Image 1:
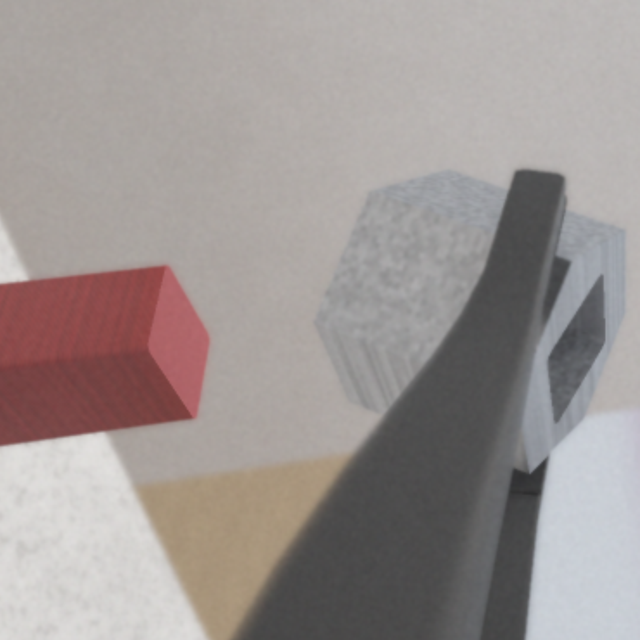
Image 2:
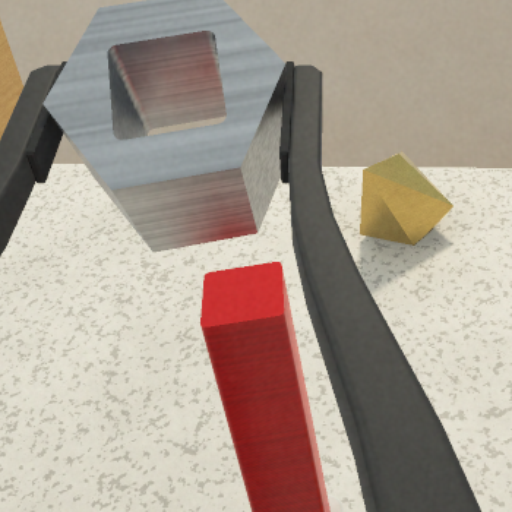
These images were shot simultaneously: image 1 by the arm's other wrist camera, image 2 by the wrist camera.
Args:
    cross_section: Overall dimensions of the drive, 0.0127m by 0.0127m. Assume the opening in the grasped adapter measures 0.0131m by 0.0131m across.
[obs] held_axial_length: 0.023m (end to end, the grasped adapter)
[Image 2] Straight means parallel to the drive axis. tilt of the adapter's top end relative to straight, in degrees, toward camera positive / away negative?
+33.9°
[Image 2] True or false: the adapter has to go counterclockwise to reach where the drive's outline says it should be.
False.
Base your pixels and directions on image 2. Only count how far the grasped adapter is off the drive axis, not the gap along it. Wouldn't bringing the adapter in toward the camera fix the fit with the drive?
Yes
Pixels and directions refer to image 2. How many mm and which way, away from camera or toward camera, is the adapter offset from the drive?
2.9 mm away from the camera.
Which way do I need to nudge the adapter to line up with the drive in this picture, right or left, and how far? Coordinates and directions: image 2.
Right, 2.2 mm
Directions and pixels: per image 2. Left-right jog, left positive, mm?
-2.2 mm
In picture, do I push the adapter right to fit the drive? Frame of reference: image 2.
Yes
